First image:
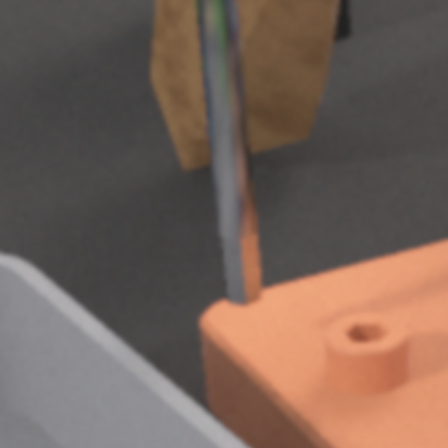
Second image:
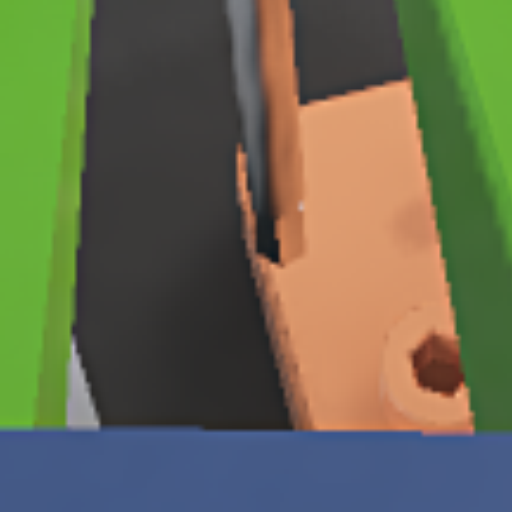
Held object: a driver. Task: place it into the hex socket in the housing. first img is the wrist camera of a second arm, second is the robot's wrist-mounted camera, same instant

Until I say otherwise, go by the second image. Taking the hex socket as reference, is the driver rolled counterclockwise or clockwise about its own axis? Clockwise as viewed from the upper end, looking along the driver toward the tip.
clockwise

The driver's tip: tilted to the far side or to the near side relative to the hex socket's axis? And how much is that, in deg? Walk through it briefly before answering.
Tip at [281, 242]
30 mm back along its center line: [265, 79]
If it were straight, that would be at [266, 87]
The difference has a component of 8.6 px to the far side
At about 11.14 px/mm, that's 8.6 / 11.14 = 0.8 mm
Its upper end leans asin(0.8 / 30) = 2° that way, so its tip points to the near side
Answer: 2° to the near side

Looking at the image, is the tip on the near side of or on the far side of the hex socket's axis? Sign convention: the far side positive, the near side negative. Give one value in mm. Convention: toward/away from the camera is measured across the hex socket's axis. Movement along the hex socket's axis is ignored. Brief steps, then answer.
The second image: tip at [281, 242], hex socket at [441, 363]
The first image: tip at [244, 299], hex socket at [366, 331]
Let g be the gap along the axis, d the offset away from the second image's camera, and s the offset to the right in the second image
s ≈ -14.0 mm
In the second image it looks 9.5 mm out along the axis: 0.36 g + 0.93 d + 0.08 s = 9.5
In the first image it looks 5.0 mm out along the axis: 0.88 g + 0.46 d + 0.11 s = 5.0
Solving: g = 1.8 mm, d = 10.7 mm
Answer: 10.7
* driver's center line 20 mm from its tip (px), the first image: [231, 159]
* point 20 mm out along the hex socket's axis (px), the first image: [360, 190]
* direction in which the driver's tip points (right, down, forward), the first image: [0.06, 0.87, 0.49]
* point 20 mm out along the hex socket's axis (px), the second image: [442, 268]
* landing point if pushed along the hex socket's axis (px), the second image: [282, 250]
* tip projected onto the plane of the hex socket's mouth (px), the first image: [245, 311]

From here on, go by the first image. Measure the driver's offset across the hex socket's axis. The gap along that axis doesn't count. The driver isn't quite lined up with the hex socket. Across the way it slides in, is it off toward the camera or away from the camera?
away

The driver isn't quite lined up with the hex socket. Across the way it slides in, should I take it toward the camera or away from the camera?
toward
